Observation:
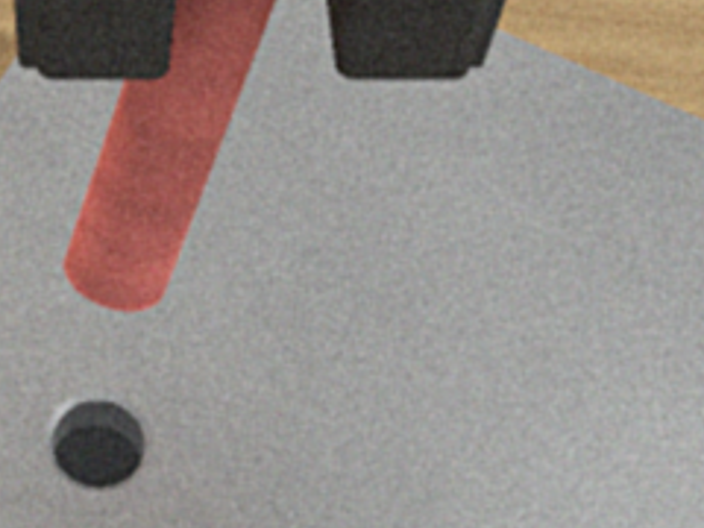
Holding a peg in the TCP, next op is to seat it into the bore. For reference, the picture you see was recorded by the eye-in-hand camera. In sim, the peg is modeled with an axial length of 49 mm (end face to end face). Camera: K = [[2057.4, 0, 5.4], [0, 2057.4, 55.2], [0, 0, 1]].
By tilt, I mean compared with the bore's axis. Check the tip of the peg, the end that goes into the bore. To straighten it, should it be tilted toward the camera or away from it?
Away from it

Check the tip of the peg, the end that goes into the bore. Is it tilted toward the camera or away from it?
Toward the camera

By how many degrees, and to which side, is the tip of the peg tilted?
11° to the left

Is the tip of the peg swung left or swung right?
It's swung left.
